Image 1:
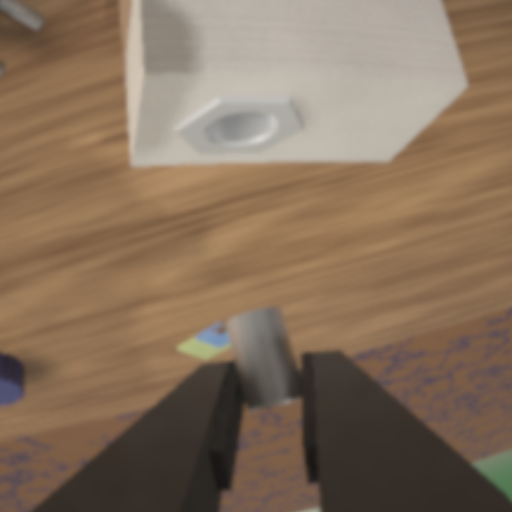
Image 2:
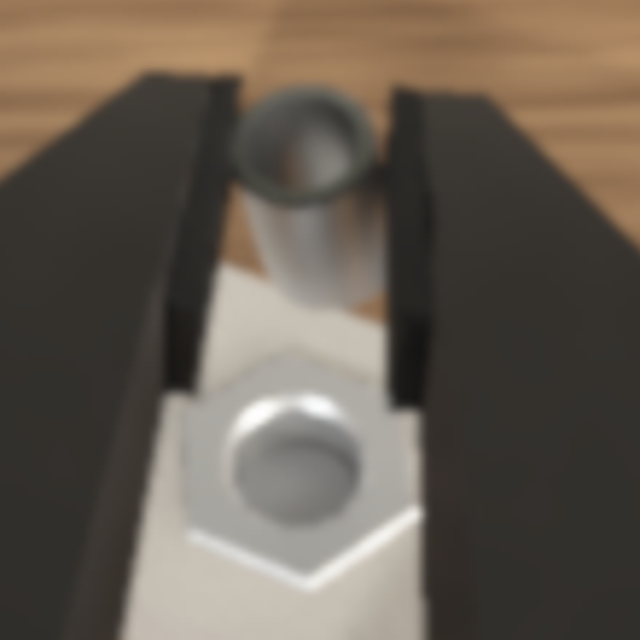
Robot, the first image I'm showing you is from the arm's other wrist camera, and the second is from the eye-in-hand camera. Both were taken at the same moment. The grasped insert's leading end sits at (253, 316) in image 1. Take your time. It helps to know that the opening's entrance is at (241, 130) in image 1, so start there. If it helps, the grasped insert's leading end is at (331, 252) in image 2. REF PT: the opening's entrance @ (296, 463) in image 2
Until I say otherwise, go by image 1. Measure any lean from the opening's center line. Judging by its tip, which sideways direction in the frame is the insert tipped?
Left

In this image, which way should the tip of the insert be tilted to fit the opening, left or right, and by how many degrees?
Right, 7 degrees
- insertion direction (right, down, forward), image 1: [-0.13, -0.97, 0.21]

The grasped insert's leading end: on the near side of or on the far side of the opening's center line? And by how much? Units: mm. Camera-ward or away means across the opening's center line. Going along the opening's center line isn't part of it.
far side, 4.3 mm

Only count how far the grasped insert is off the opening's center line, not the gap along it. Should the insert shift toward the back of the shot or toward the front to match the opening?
Toward the front
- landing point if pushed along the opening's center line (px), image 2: (327, 426)
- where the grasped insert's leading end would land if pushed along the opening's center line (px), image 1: (230, 141)
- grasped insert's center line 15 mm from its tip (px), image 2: (304, 148)
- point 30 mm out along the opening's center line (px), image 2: (293, 318)

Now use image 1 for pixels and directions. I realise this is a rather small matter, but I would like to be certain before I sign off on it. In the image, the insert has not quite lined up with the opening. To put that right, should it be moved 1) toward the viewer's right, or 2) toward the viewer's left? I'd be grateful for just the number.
1

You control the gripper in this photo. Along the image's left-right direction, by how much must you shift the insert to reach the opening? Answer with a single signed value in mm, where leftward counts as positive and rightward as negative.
-2.2 mm
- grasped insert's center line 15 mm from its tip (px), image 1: (276, 399)
